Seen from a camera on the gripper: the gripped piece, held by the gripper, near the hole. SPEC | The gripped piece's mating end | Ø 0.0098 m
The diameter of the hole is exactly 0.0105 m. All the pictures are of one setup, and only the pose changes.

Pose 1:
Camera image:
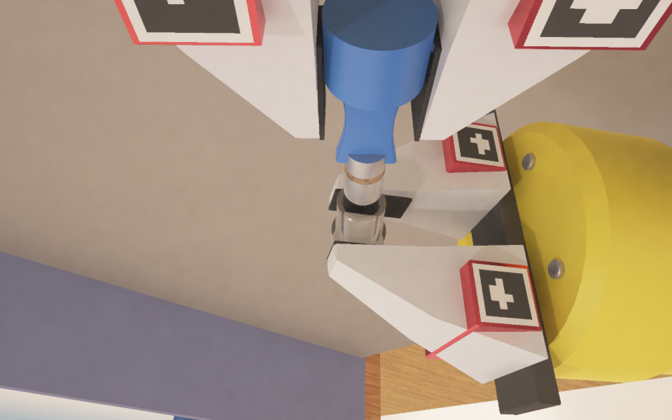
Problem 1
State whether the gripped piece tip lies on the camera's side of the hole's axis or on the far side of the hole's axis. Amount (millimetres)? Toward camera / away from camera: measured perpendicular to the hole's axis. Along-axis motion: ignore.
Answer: 0.0 mm
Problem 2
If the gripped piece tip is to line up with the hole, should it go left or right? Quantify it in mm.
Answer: 0.0 mm

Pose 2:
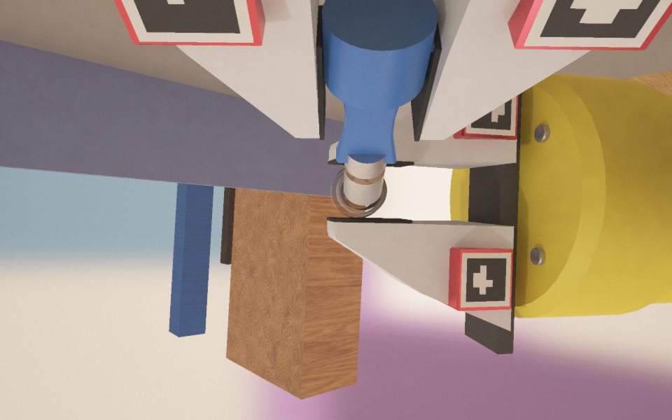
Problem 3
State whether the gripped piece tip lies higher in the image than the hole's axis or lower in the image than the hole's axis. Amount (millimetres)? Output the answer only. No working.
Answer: 0.0 mm
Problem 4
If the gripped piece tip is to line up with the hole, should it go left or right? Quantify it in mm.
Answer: right, 0.3 mm

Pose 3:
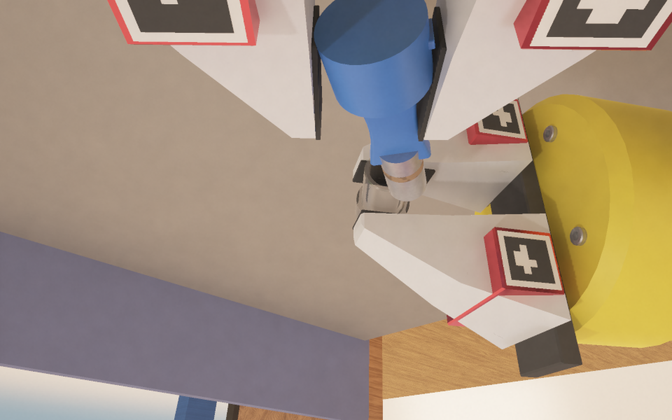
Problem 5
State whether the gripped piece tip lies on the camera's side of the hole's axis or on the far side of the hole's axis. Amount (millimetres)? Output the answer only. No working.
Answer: camera's side, 6.5 mm
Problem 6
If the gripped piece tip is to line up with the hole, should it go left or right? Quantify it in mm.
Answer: left, 5.8 mm

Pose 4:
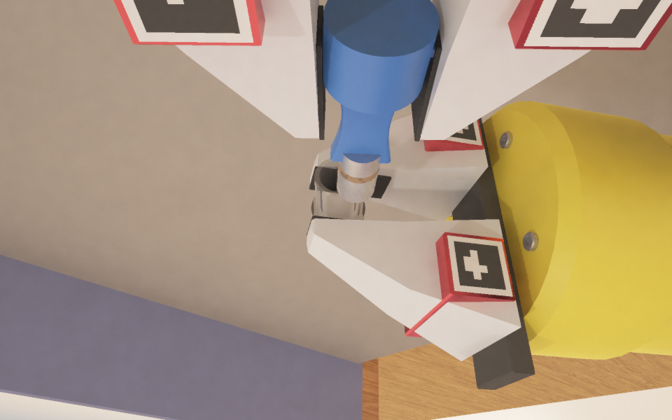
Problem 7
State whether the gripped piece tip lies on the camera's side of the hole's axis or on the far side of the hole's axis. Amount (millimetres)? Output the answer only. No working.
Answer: camera's side, 5.6 mm
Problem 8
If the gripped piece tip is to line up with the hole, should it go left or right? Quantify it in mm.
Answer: left, 4.5 mm
